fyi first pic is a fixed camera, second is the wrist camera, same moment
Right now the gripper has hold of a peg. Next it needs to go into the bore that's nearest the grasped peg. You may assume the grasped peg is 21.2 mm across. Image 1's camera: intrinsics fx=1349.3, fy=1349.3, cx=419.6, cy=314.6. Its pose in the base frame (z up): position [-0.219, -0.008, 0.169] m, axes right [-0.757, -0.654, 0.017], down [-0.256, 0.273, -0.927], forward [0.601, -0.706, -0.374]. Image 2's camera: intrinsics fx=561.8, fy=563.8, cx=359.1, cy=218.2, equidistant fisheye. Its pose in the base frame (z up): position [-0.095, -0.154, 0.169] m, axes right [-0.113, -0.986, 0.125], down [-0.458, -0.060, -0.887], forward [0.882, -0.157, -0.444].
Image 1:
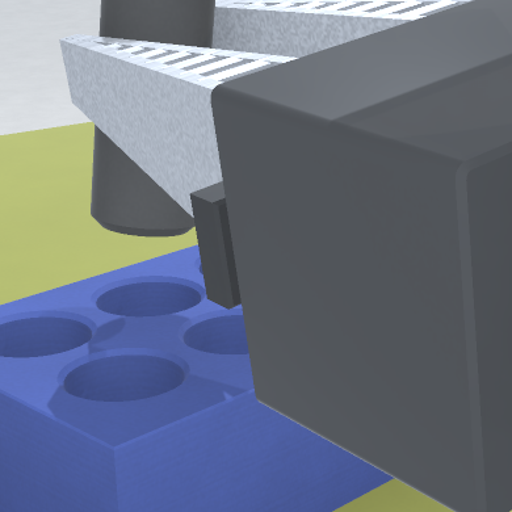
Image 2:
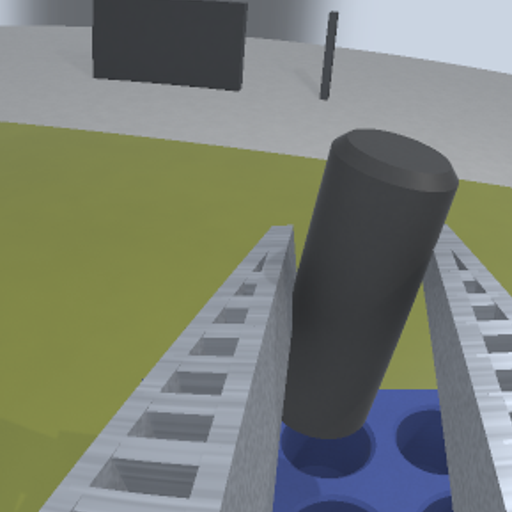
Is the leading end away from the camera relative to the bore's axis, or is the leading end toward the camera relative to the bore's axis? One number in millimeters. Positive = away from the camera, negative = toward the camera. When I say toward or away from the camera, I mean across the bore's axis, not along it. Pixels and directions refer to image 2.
-6.1

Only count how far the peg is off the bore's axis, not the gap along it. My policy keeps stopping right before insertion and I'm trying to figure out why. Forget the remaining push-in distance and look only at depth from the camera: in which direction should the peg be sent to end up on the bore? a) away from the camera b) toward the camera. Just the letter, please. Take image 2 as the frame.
a

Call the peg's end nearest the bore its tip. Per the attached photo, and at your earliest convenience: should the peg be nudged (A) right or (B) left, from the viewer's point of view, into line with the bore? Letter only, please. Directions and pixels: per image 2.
A

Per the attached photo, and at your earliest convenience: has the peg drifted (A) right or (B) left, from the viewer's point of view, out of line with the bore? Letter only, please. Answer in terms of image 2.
B

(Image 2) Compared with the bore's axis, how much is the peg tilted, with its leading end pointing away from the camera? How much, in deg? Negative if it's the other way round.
-1.2

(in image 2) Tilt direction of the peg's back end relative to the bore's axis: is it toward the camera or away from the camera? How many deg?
away, 1.2 degrees

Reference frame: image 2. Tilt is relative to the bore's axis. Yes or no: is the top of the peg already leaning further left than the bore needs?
no

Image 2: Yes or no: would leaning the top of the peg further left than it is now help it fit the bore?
yes
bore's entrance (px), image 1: [148, 295]
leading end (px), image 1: [144, 226]
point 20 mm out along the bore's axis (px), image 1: [142, 203]
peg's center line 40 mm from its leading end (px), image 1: [157, 21]
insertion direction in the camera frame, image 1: [-0.02, 0.93, 0.37]
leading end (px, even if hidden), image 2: [316, 406]
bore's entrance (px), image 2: [326, 439]
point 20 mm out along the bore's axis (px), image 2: [334, 379]
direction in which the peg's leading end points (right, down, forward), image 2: [-0.27, 0.87, 0.42]
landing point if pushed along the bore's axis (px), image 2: [310, 457]
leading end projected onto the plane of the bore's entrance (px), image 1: [149, 307]
